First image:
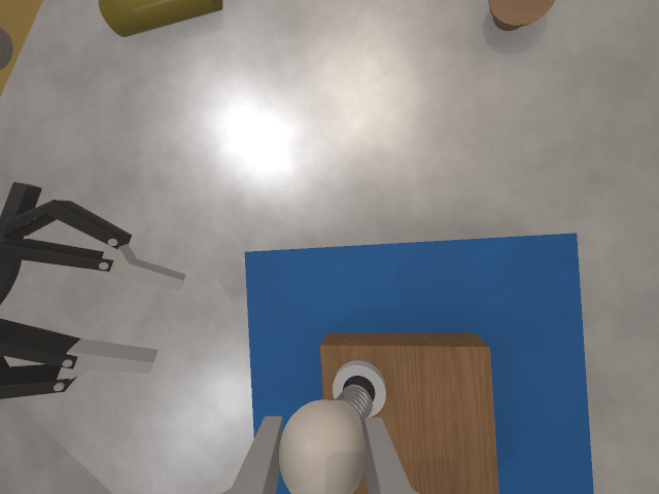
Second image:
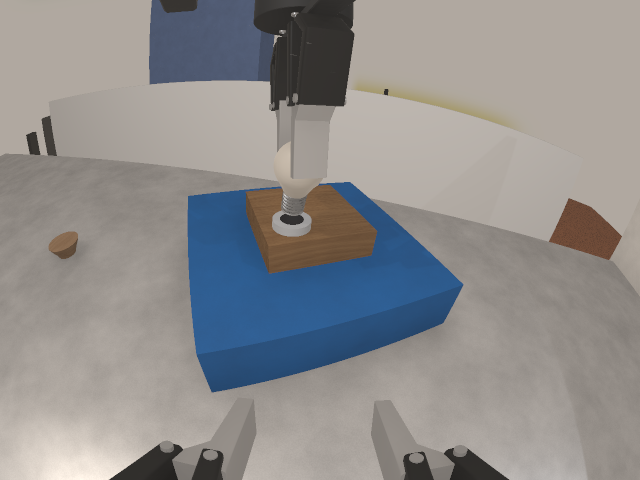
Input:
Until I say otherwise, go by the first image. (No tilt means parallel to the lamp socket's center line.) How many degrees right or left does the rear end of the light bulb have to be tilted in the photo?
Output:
16° right.

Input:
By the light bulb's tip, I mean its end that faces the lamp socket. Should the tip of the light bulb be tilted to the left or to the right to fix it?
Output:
The tip should be tilted to the left.

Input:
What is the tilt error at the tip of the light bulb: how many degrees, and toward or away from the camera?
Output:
3° toward the camera
